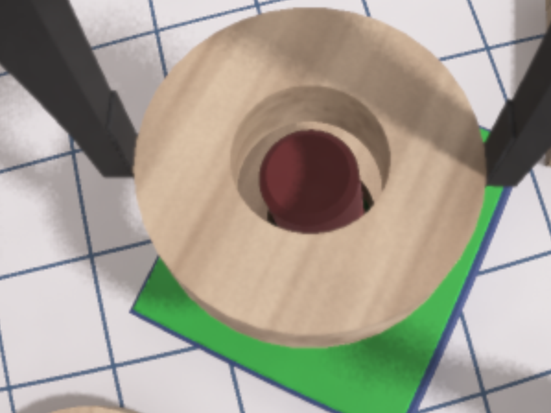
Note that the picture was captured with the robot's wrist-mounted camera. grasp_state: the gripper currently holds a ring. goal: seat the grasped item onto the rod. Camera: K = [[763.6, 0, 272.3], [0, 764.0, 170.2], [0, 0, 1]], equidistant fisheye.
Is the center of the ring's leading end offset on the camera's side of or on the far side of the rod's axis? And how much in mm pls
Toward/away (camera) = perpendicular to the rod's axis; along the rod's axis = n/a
Camera's side, 8 mm
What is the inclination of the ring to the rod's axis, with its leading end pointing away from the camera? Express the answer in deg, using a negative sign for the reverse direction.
-1
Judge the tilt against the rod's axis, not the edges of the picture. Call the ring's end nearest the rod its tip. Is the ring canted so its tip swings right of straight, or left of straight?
Left
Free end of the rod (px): (307, 173)
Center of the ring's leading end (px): (309, 187)
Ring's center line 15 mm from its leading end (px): (310, 158)
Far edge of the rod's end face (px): (295, 136)
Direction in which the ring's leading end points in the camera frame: [0.04, 0.37, 0.93]
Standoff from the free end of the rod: 14 mm
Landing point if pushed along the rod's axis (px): (316, 208)
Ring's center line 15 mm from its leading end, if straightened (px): (301, 162)
